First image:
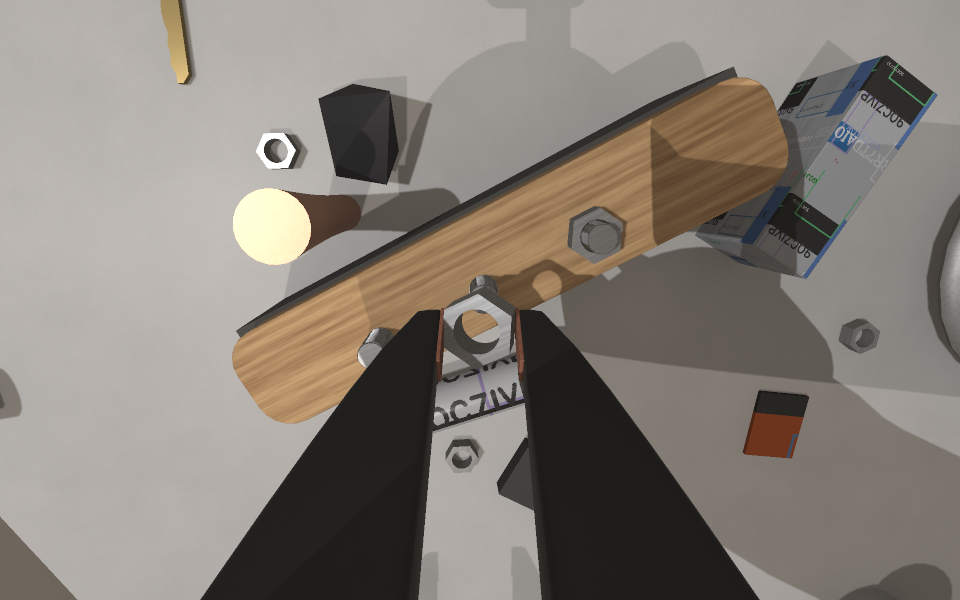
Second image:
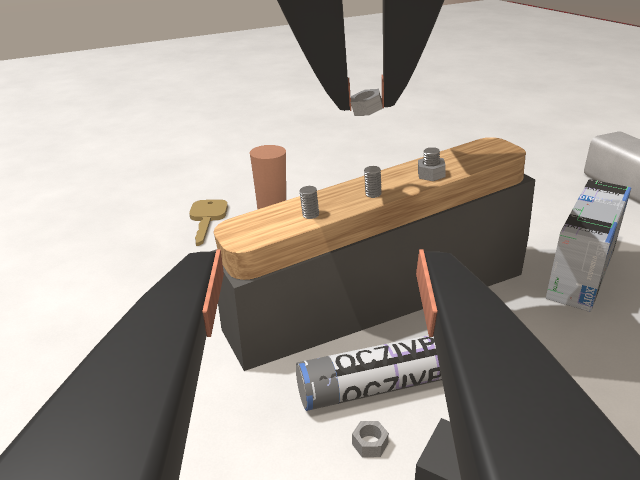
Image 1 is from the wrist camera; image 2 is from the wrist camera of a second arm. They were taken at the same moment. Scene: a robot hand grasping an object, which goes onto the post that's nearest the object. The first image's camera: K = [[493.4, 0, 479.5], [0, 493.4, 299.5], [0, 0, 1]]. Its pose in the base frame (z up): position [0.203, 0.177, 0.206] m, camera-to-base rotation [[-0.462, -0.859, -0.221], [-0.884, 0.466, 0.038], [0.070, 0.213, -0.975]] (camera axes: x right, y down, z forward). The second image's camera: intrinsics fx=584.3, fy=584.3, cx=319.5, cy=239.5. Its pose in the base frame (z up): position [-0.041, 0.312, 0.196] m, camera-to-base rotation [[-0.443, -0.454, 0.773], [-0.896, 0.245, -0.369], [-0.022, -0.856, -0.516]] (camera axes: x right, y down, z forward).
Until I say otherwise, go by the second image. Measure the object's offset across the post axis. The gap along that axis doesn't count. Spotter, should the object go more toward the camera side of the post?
Yes
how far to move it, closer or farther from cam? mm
closer, 3 mm
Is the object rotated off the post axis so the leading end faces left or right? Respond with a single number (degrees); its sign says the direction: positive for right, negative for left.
+11
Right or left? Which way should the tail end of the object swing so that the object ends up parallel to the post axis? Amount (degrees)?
right, 11°
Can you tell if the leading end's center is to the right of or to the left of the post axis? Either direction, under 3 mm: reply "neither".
neither
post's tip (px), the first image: (483, 299)
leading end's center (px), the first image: (483, 321)
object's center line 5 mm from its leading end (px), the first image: (478, 329)
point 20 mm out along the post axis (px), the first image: (484, 322)
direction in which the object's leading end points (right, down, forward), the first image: [0.20, -0.24, 0.95]
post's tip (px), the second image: (372, 169)
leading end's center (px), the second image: (368, 109)
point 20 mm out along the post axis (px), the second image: (370, 129)
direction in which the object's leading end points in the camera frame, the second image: [0.29, 0.81, 0.52]
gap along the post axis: 28 mm
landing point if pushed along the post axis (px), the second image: (371, 166)
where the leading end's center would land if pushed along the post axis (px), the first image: (482, 289)
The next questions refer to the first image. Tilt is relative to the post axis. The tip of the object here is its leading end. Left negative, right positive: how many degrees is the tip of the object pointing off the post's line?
11°
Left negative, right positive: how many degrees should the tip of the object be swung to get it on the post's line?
-11°
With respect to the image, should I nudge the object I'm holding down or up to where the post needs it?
down
